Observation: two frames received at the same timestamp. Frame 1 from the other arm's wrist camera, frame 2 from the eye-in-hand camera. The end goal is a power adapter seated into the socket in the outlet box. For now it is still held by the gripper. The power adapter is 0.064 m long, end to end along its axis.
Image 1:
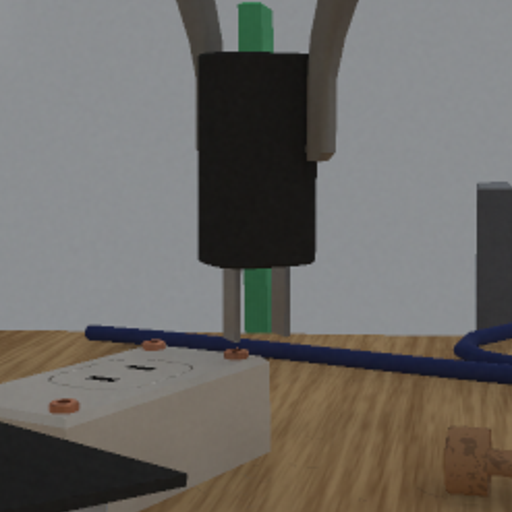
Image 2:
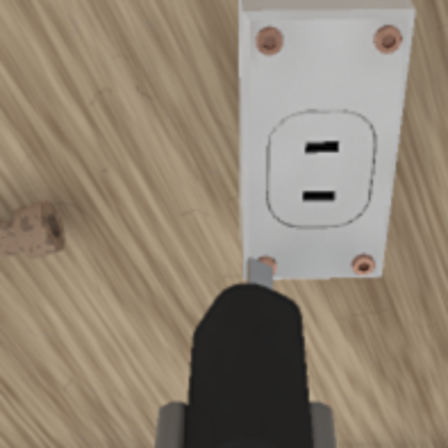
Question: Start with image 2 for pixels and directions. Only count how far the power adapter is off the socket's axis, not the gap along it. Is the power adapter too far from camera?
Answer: Yes
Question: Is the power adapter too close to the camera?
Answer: No.
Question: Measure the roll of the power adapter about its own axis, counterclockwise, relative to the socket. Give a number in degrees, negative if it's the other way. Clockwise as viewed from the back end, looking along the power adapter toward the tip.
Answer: -29
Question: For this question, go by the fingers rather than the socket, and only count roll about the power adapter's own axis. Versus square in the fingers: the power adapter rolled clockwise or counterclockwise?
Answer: clockwise
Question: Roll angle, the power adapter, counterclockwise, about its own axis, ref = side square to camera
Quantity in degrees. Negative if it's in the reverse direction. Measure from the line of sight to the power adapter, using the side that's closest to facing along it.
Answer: -29
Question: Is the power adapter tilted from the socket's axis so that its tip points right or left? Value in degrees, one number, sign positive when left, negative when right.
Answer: -2
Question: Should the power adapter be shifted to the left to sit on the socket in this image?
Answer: No
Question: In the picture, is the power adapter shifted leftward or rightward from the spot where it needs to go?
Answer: It's shifted leftward.
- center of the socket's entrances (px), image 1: (122, 373)
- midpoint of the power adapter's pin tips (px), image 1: (256, 337)
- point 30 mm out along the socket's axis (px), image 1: (117, 236)
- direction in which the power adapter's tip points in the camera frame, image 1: [-0.01, 0.99, 0.14]
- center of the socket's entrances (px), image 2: (320, 172)
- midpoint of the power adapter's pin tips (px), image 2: (246, 281)
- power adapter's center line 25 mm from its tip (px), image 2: (246, 349)
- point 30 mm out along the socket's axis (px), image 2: (337, 246)
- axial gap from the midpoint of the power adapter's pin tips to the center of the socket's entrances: 5 mm
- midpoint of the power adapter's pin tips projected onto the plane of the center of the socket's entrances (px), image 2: (245, 270)
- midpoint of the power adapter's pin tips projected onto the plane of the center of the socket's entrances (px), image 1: (256, 358)
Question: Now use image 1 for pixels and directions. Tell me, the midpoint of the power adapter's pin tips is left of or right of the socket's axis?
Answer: right
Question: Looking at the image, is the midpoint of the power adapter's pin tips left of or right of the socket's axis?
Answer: right
